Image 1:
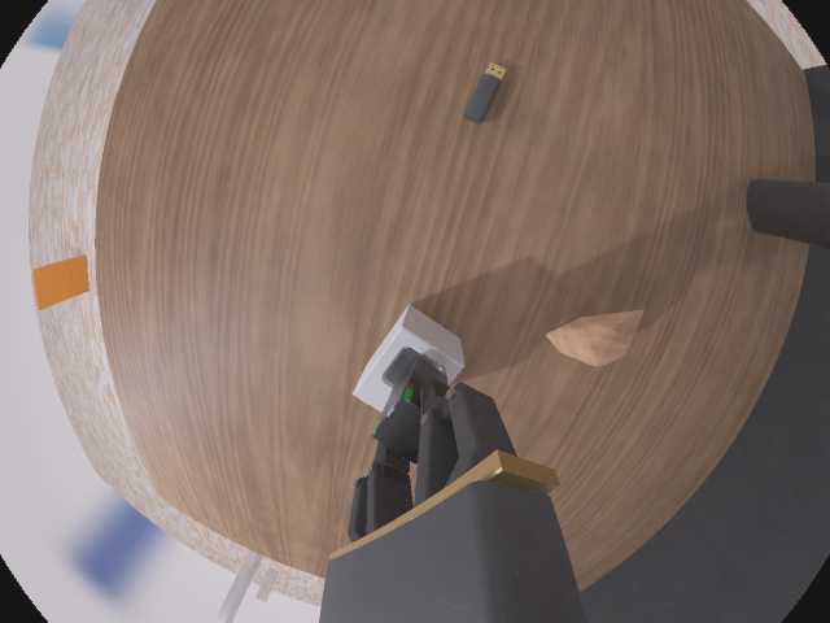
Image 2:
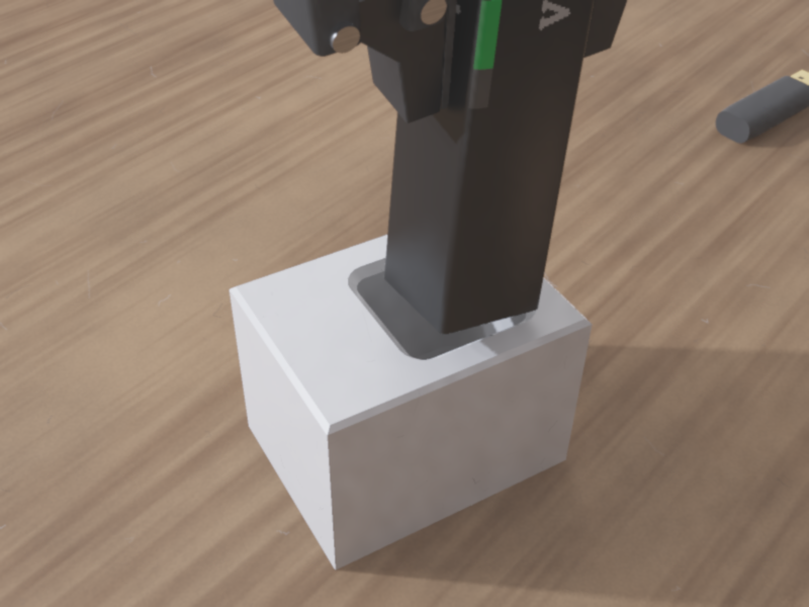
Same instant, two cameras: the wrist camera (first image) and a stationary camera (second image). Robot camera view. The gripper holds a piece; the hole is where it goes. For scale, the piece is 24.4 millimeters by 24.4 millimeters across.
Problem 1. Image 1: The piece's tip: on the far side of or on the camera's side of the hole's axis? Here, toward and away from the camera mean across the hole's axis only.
far side
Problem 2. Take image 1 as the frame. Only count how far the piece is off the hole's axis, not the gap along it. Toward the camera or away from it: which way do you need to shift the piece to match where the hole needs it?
Toward
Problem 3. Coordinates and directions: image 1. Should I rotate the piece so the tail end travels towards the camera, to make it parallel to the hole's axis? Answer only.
no
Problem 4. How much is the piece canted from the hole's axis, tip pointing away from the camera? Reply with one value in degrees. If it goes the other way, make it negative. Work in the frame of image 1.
10
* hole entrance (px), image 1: [413, 375]
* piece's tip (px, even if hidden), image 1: [421, 380]
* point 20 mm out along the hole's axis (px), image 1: [410, 392]
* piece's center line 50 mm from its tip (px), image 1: [413, 417]
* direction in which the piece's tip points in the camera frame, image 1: [0.09, -0.12, 0.99]
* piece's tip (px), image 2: [459, 294]
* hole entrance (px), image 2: [440, 293]
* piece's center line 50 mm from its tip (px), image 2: [490, 61]
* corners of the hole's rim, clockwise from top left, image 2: [350, 276], [461, 236], [534, 310], [416, 358]
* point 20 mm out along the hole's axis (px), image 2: [444, 218]
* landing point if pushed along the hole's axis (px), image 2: [459, 305]
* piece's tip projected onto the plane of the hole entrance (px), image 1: [421, 378]
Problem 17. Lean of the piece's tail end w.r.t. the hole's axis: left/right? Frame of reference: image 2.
right
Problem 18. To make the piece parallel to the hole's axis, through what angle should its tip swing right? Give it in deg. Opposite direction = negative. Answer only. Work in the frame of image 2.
3
